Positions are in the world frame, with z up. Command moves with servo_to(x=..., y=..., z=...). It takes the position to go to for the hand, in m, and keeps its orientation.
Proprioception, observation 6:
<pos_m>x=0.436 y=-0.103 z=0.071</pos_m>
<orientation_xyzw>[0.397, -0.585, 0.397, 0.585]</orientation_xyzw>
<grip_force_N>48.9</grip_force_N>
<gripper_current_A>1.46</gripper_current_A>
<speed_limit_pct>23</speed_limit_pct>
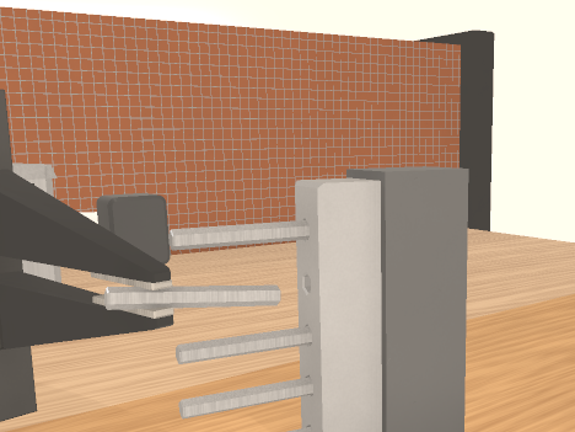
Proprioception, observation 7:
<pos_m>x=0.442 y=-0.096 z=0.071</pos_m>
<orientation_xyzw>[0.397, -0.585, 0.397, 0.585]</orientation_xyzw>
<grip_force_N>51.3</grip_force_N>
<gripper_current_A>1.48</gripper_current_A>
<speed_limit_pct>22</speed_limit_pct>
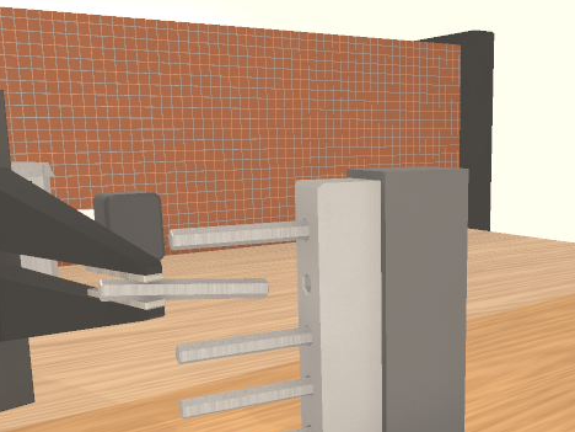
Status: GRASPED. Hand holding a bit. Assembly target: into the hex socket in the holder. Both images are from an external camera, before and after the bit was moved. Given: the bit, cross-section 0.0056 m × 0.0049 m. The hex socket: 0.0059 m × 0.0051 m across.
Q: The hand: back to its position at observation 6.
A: servo_to(x=0.436, y=-0.103, z=0.071)

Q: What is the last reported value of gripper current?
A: 1.48 A
